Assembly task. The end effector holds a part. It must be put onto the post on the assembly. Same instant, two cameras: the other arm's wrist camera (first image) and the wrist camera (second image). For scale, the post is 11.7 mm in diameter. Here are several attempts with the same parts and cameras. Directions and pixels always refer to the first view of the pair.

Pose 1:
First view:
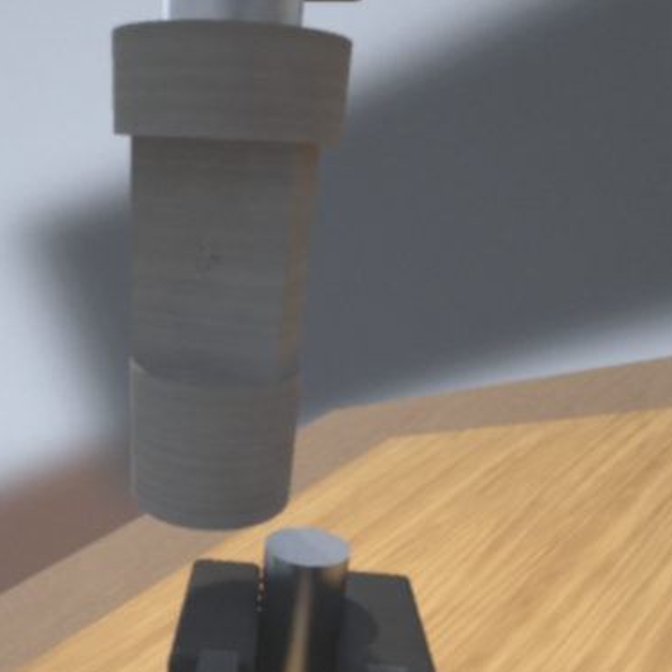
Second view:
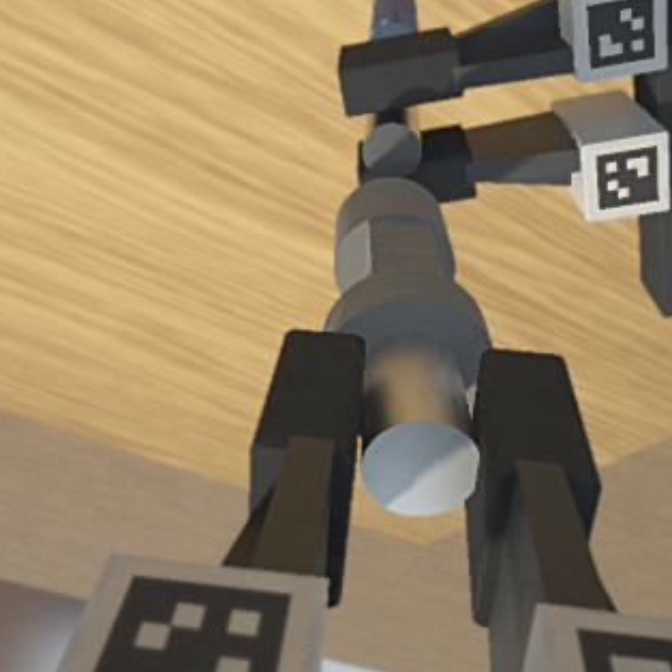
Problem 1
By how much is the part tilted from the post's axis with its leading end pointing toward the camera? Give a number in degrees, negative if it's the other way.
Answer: -4
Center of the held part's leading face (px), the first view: (210, 493)
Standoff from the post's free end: 5.4 mm

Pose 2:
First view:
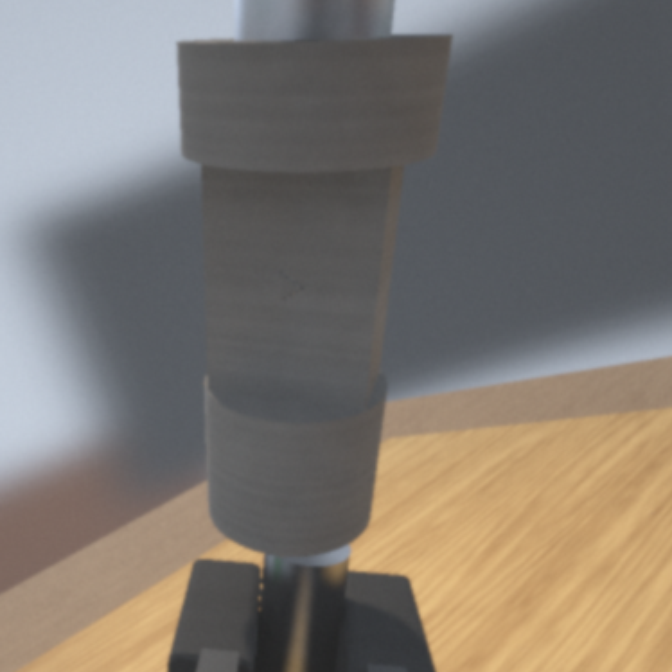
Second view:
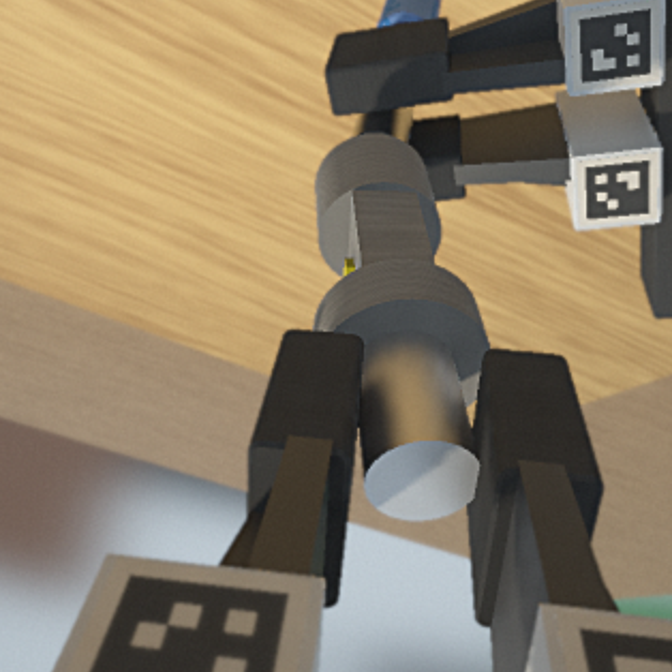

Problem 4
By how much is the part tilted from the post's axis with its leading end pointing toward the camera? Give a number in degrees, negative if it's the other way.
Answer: -12
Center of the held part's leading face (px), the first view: (288, 507)
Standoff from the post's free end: 5.0 mm

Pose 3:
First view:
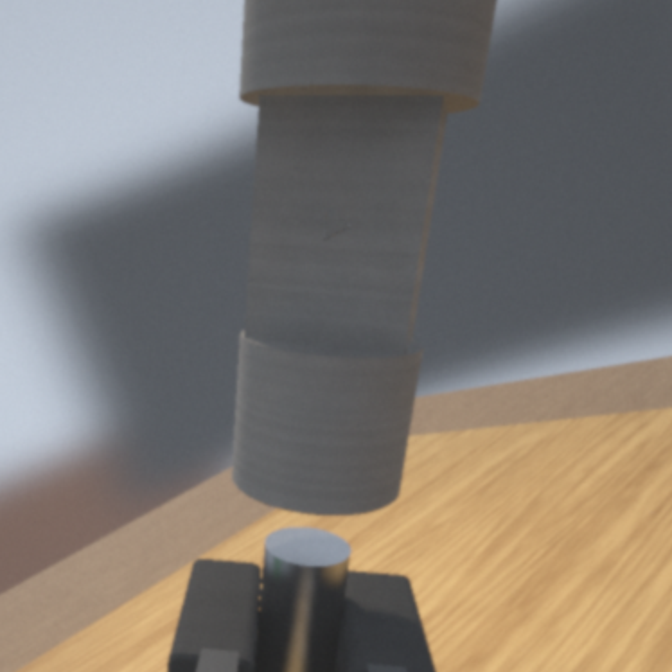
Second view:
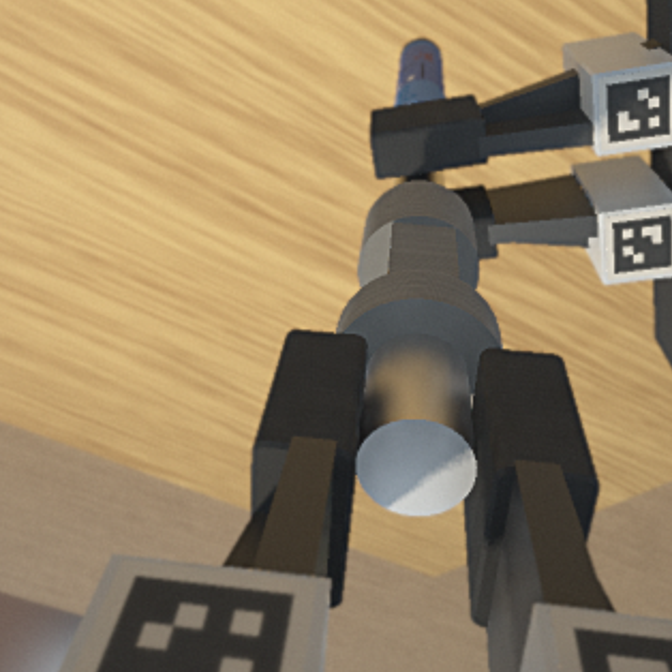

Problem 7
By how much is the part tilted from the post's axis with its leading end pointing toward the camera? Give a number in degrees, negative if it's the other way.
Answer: 0
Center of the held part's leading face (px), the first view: (314, 482)
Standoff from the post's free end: 9.3 mm

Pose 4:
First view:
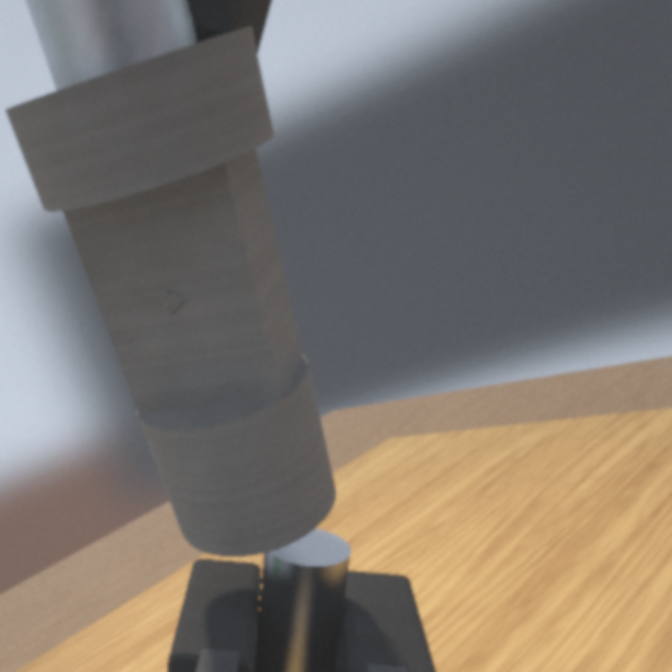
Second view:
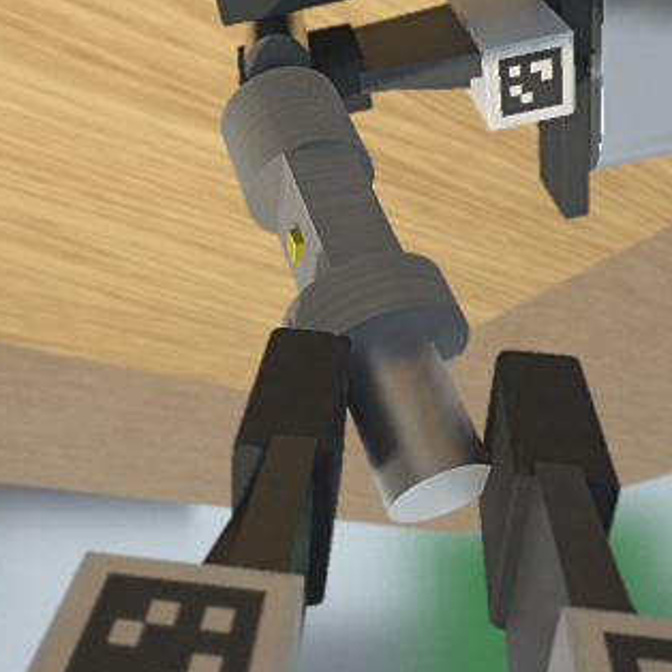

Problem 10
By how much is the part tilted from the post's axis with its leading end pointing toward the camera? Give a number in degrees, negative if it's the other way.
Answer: -12
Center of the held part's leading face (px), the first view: (257, 507)
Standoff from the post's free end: 4.5 mm

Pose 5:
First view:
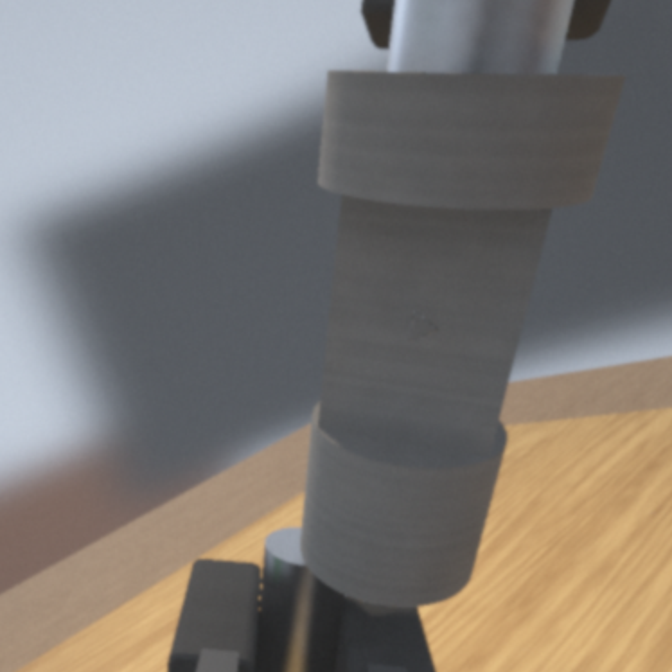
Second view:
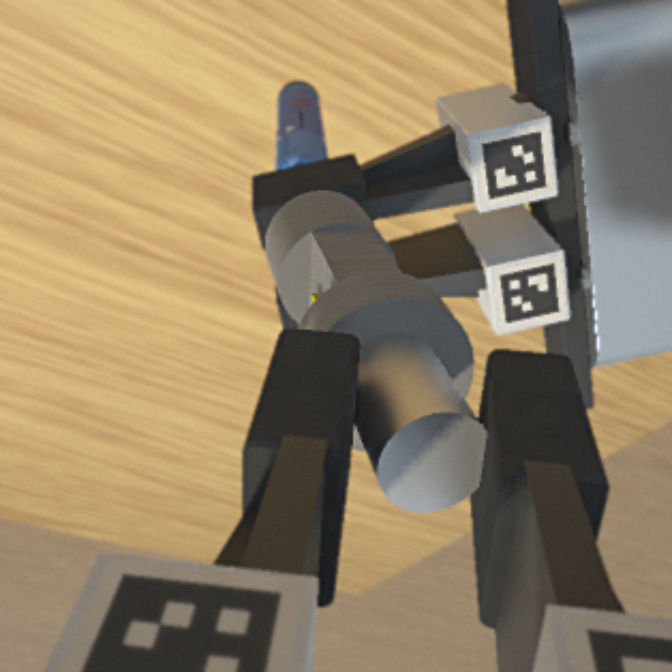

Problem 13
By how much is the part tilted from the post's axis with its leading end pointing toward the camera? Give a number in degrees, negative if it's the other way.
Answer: -9
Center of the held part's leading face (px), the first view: (384, 553)
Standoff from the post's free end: 1.8 mm
